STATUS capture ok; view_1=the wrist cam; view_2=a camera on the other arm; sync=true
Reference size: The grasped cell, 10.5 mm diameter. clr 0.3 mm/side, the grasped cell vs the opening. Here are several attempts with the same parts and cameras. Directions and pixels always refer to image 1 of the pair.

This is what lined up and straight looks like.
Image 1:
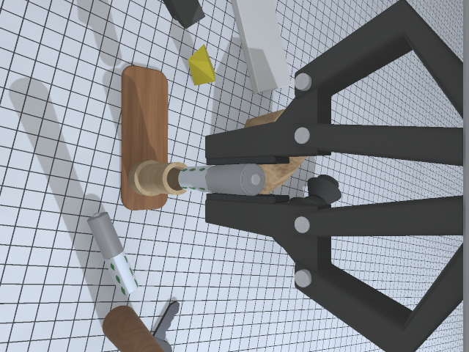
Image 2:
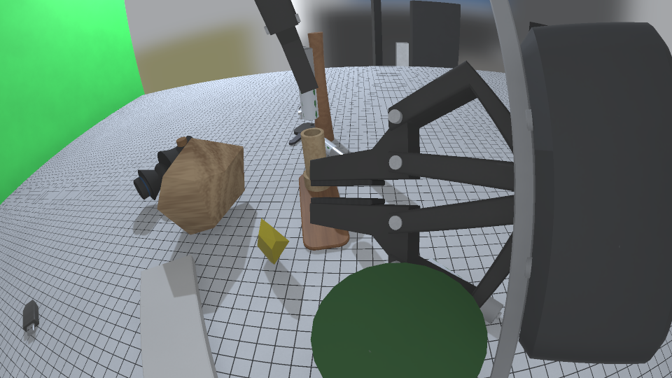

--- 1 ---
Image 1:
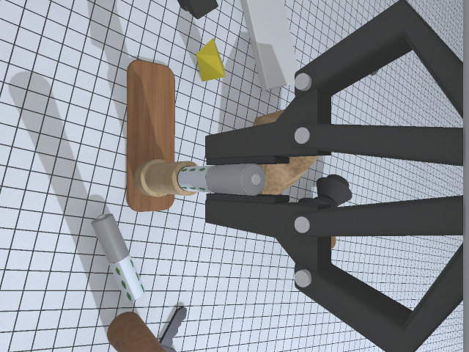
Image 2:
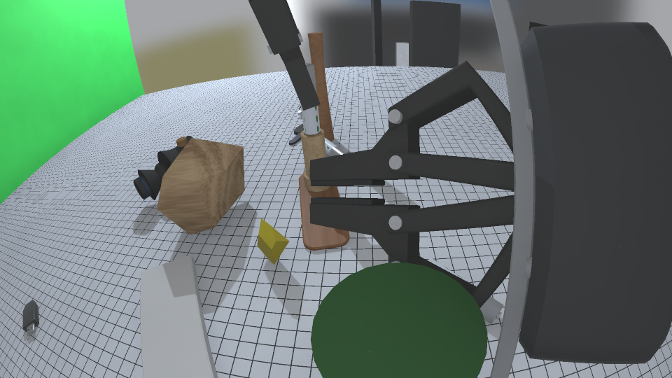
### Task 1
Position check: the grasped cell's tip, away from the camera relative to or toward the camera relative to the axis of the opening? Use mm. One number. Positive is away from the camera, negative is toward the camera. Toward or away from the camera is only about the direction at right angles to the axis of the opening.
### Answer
0
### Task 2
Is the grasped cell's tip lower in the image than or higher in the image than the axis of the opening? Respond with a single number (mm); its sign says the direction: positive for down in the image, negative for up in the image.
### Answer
0
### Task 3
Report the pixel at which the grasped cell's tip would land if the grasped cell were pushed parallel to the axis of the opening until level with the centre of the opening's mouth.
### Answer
[188, 178]

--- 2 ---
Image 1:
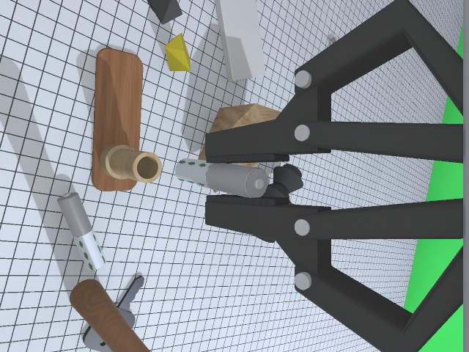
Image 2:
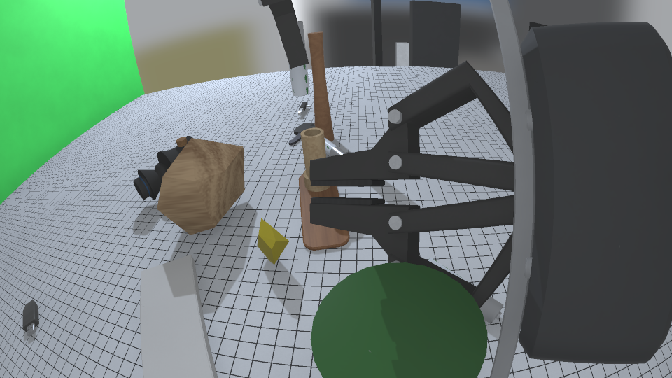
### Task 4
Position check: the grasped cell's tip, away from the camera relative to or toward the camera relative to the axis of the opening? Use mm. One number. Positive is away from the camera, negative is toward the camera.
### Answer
4
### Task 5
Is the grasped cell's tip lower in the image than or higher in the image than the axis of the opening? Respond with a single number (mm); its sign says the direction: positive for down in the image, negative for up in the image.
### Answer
-2
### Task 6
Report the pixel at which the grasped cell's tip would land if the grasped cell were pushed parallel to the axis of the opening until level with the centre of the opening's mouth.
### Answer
[155, 164]

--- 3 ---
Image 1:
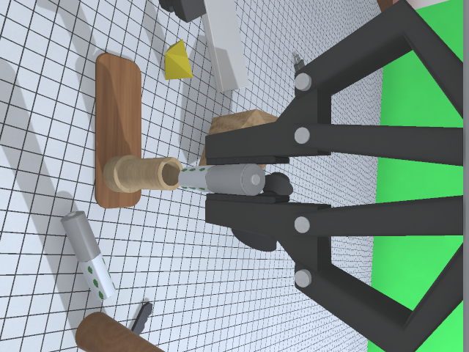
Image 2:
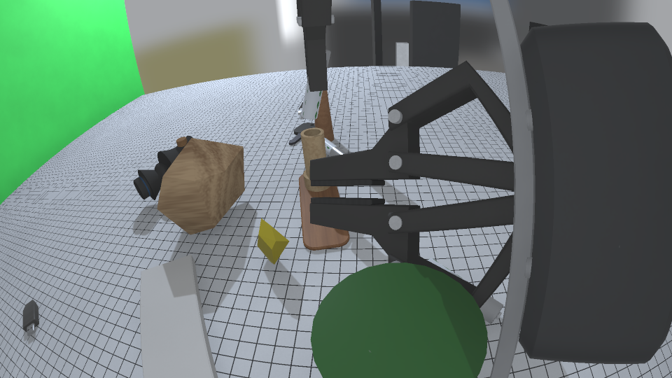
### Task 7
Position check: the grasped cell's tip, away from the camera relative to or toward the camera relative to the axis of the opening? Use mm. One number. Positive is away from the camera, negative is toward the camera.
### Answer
1
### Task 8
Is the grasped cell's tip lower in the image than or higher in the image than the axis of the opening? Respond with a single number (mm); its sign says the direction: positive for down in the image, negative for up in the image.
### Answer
2
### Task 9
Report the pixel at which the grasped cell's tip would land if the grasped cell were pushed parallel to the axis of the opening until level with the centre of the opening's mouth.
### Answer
[172, 178]

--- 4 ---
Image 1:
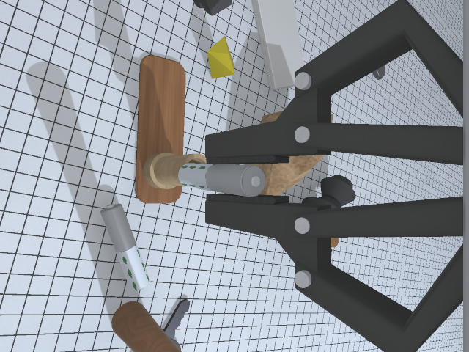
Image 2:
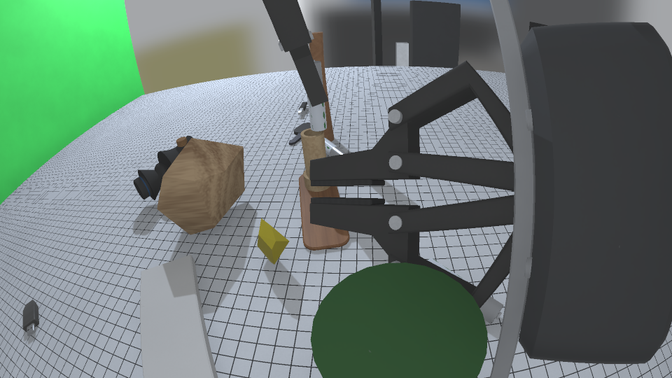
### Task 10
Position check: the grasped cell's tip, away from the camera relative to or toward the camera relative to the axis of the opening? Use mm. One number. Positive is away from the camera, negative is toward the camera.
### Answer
-5
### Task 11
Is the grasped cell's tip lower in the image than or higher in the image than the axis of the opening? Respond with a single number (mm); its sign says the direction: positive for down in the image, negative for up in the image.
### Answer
2
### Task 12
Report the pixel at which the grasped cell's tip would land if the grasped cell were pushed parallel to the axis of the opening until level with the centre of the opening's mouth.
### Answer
[187, 175]
